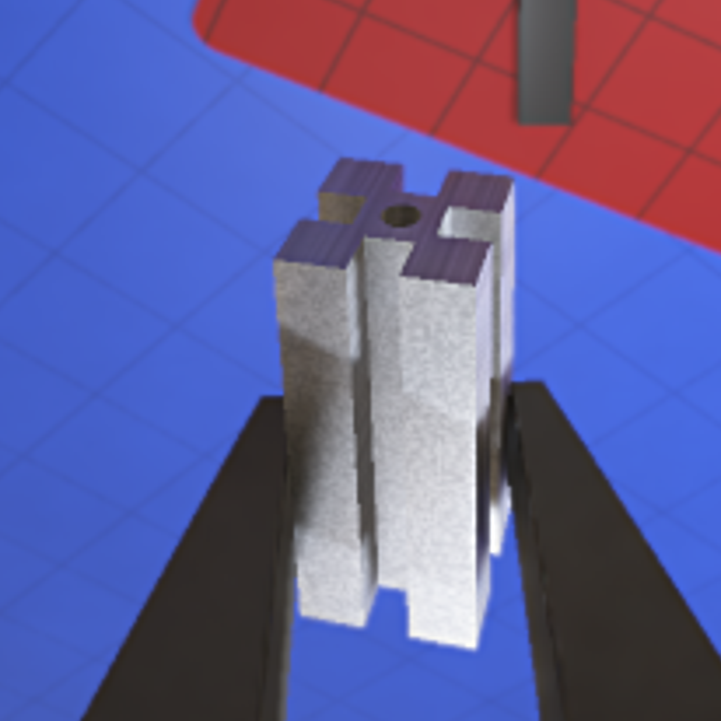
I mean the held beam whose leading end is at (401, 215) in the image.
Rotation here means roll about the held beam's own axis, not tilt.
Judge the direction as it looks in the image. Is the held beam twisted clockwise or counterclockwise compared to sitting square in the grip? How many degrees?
clockwise, 17.0°

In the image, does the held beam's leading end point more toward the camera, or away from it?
toward

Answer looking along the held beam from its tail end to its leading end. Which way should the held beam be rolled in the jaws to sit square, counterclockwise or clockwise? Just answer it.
clockwise

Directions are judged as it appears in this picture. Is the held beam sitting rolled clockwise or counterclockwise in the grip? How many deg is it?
clockwise, 17.0°
